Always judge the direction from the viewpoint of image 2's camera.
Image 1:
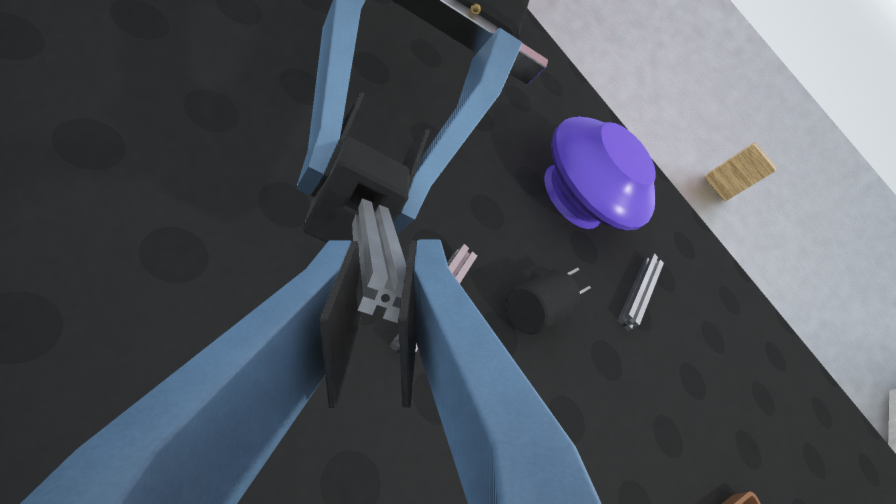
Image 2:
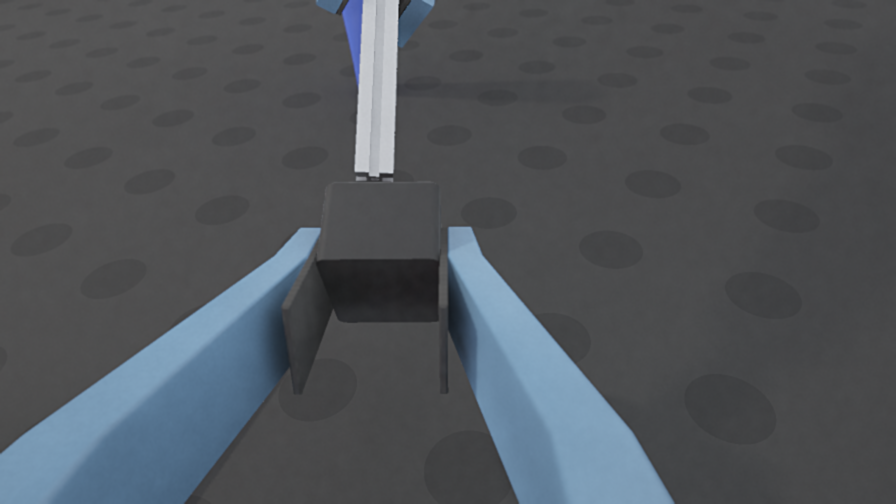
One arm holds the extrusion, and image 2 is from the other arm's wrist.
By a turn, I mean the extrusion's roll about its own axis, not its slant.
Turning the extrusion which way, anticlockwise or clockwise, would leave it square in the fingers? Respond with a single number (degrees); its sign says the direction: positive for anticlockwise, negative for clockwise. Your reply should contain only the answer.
-24
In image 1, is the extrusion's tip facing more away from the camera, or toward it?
away
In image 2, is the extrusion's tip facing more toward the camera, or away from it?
toward
